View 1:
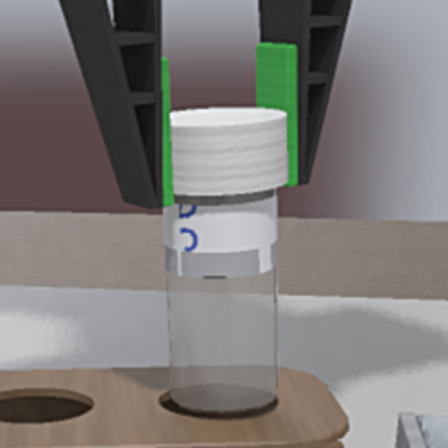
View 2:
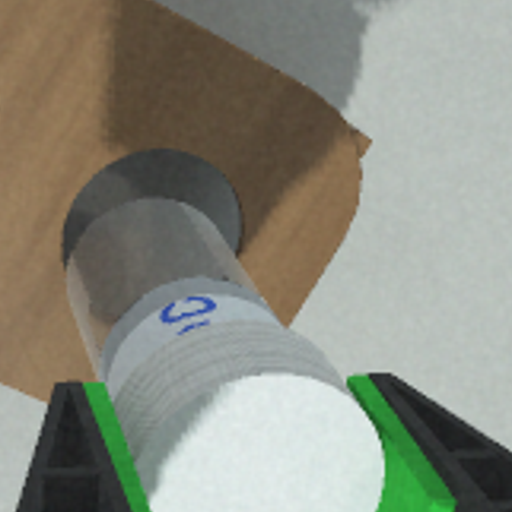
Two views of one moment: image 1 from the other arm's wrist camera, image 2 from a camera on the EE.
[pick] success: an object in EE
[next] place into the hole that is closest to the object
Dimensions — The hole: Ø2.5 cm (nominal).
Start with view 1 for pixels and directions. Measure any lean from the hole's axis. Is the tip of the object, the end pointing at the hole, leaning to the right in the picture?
Yes
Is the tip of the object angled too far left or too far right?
Too far right
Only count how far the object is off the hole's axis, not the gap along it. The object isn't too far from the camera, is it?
No, it isn't.
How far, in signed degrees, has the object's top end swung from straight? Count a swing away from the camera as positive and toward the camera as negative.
-1.9°
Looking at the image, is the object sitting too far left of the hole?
No
